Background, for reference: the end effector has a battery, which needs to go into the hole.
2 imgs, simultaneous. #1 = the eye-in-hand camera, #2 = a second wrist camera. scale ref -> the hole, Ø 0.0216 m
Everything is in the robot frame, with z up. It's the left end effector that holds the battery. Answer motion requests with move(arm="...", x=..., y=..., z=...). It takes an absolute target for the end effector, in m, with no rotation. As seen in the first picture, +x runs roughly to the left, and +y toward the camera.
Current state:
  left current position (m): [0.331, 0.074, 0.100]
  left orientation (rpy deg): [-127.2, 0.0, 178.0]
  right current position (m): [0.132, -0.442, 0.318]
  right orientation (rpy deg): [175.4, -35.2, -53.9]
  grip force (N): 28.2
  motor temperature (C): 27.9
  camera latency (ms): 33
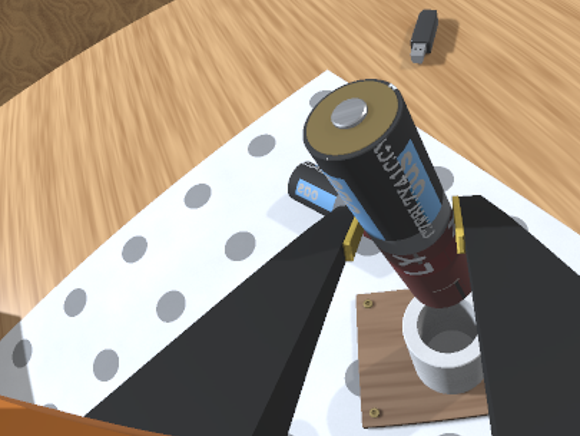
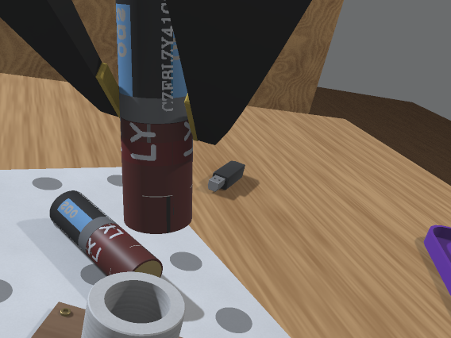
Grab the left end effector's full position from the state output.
[0.331, 0.074, 0.100]

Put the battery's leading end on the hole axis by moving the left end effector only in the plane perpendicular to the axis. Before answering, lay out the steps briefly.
Now at [0.331, 0.074, 0.100]
Move by [0.000, 0.004, 0.000]
x: 0.331 + 0.000 = 0.331
y: 0.074 + 0.004 = 0.078
z: 0.100 + 0.000 = 0.100
Final answer: move(arm="left", x=0.331, y=0.078, z=0.100)

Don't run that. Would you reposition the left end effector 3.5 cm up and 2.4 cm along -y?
move(arm="left", x=0.331, y=0.050, z=0.135)

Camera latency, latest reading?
33 ms
